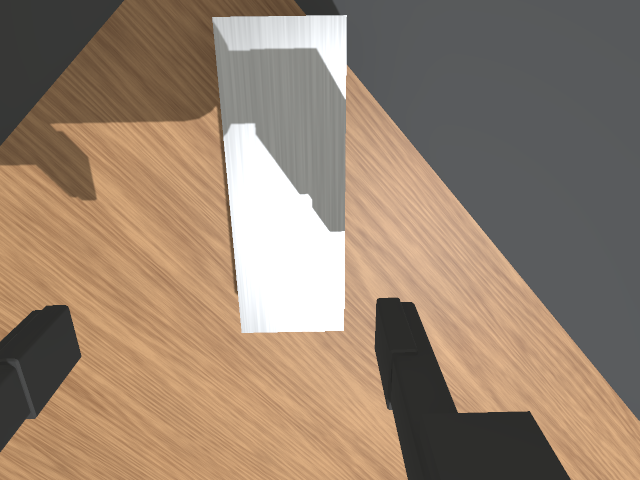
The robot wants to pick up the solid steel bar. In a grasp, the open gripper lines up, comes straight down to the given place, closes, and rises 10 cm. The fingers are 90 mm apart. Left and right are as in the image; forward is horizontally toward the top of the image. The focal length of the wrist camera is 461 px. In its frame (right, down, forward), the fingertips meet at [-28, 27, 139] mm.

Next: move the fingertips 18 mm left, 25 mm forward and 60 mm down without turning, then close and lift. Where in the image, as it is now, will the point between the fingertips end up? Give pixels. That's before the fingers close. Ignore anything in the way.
[202, 190]

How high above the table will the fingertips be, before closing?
14 mm

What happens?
A finger hits the solid steel bar on the way in.

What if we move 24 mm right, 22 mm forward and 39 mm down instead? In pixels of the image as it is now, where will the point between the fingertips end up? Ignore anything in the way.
[305, 214]

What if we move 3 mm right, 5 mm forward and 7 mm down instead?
[239, 301]

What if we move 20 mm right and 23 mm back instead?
[293, 386]

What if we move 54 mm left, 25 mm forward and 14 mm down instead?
[50, 235]
